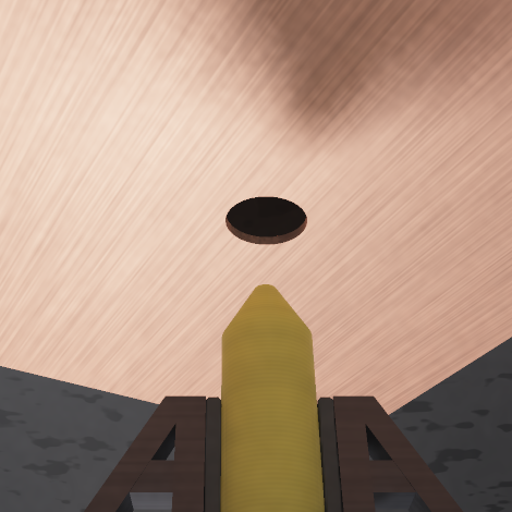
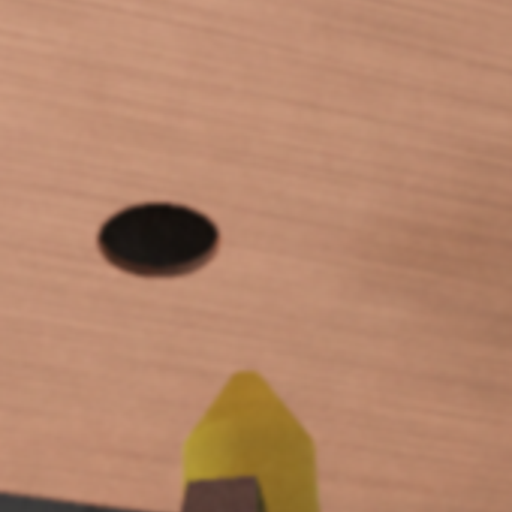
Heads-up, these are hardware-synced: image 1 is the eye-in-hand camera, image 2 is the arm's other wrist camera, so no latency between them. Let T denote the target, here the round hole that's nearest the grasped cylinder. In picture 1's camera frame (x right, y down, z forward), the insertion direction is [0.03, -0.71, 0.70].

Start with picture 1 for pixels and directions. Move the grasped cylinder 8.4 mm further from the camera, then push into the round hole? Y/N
Yes. It's already straight, so go ahead.
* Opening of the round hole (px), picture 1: [266, 221]
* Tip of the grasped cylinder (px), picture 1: [265, 290]
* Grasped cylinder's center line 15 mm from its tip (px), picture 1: [268, 397]
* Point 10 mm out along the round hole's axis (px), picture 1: [266, 276]
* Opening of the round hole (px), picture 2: [159, 241]
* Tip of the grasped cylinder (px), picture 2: [246, 378]
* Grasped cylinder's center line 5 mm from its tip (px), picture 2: [248, 427]
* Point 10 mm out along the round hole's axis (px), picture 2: [158, 323]
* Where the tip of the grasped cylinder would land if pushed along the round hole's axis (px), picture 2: [238, 229]
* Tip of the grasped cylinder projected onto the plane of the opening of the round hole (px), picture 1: [265, 188]
